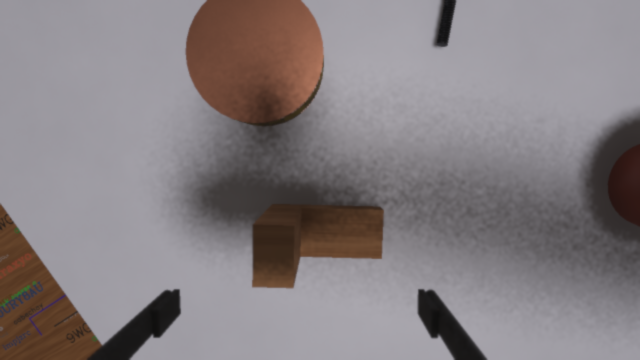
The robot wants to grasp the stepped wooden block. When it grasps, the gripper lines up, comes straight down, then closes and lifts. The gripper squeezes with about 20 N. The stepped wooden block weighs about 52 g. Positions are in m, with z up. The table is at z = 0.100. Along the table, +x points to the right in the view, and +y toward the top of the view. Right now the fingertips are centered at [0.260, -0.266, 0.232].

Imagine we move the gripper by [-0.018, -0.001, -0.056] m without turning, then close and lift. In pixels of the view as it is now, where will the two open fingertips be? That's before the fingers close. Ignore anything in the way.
[188, 259] and [357, 259]

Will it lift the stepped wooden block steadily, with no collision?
No
